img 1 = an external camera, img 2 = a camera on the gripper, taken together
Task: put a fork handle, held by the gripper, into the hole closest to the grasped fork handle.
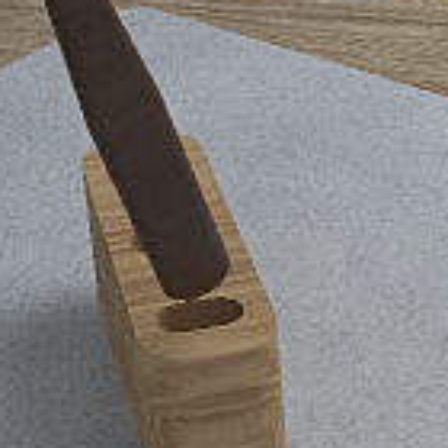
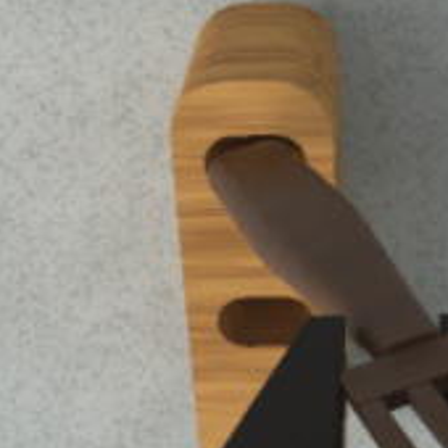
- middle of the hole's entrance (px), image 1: [199, 314]
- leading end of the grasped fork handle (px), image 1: [201, 286]
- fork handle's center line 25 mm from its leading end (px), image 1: [169, 213]
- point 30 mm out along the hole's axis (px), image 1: [188, 199]
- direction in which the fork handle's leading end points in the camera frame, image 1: [0.32, 0.65, 0.69]
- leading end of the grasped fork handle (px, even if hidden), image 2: [247, 165]
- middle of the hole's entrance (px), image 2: [255, 163]
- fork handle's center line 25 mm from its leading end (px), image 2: [270, 191]
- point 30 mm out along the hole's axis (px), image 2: [242, 238]
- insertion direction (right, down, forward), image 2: [-0.01, -0.45, 0.89]
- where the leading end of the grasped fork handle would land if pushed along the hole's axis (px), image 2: [252, 141]
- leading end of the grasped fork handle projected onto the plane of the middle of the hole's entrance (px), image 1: [205, 325]
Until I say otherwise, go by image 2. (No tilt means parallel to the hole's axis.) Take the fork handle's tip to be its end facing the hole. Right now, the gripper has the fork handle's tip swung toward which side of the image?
Left
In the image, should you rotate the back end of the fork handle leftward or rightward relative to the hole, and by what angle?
Leftward, 11.1°
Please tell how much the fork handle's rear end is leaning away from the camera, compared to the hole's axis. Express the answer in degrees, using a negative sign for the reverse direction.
-18.6
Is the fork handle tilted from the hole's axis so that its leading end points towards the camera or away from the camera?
away
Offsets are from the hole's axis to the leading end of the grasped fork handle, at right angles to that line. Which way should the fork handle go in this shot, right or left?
It should go right.
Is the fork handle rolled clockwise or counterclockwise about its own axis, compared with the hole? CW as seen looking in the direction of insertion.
counterclockwise
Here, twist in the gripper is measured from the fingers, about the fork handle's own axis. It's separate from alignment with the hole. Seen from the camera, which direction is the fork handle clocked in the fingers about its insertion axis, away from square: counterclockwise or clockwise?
counterclockwise
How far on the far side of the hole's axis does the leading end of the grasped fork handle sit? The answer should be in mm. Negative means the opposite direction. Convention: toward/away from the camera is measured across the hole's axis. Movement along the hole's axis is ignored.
-4.6
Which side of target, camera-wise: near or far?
Near.
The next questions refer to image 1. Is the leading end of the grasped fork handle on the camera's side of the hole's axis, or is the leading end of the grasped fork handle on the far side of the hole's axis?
camera's side
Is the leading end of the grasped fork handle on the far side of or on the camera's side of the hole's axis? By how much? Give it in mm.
4.7 mm to the camera's side
